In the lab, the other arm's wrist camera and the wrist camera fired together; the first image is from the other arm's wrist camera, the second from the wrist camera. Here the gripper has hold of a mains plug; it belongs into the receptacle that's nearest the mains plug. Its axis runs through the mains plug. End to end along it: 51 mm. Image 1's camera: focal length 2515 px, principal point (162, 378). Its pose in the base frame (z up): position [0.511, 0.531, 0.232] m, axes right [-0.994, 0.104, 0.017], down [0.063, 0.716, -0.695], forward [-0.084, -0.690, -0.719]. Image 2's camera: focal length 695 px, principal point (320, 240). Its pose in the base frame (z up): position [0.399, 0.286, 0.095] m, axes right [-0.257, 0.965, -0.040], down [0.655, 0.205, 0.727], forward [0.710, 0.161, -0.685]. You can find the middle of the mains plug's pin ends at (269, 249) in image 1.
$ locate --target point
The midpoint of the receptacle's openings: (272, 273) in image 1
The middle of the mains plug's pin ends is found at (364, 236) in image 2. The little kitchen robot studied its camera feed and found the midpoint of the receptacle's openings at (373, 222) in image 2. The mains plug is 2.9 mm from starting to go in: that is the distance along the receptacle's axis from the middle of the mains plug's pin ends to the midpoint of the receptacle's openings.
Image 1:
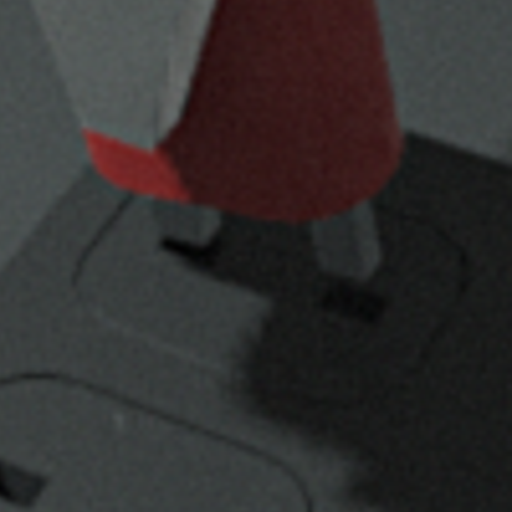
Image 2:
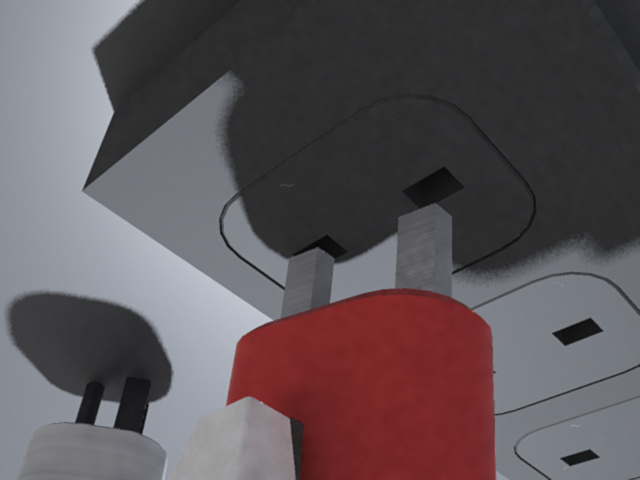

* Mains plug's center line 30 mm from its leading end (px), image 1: (223, 62)
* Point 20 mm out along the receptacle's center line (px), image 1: (281, 149)
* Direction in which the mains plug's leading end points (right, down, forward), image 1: [0.21, 0.67, 0.72]
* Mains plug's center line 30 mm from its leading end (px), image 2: (349, 434)
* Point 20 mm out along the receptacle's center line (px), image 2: (375, 329)
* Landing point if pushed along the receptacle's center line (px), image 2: (364, 222)
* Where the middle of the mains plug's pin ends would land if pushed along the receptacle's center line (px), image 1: (268, 266)
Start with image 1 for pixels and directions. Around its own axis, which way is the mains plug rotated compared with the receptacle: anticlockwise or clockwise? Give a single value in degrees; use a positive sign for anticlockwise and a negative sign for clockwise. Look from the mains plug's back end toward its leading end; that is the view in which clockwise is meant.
0
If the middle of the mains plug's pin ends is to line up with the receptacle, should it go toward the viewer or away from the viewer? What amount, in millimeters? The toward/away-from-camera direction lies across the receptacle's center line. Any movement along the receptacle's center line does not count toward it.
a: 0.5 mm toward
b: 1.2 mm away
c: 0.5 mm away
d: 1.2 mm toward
d
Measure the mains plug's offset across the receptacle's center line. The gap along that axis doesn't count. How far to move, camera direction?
1.2 mm toward the camera.
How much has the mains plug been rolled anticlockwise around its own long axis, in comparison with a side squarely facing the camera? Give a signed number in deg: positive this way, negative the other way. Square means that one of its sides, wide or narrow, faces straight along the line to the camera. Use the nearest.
-35
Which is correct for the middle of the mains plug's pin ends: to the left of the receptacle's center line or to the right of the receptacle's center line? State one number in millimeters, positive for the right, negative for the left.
-0.6
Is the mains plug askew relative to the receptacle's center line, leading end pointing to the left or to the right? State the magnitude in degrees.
Right, 13 degrees
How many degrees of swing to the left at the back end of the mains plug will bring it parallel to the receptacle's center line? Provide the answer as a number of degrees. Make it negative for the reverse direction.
-13
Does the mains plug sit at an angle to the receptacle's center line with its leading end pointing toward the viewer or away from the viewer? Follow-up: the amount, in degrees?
Away, 2 degrees
